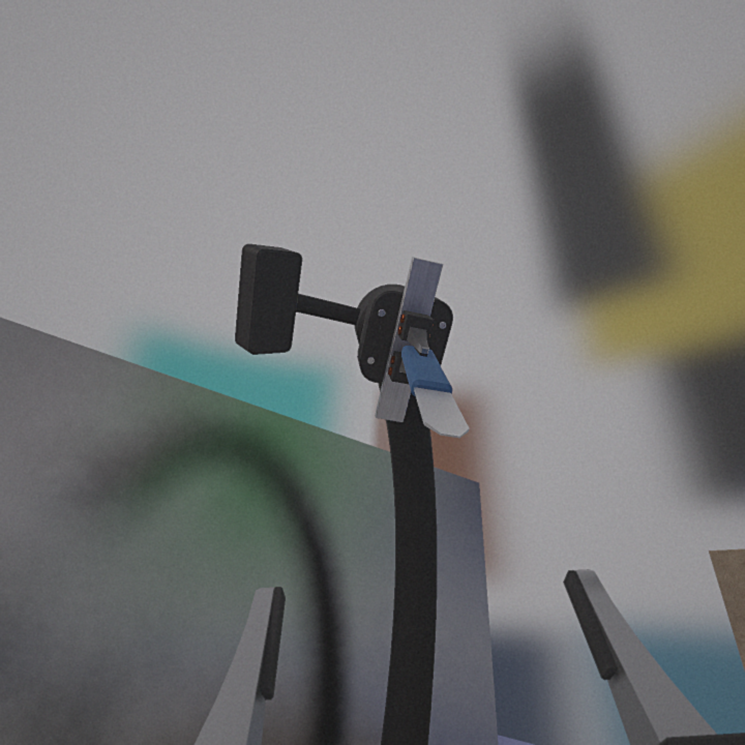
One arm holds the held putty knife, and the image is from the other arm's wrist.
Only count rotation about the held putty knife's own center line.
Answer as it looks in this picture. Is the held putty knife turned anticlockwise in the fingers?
yes
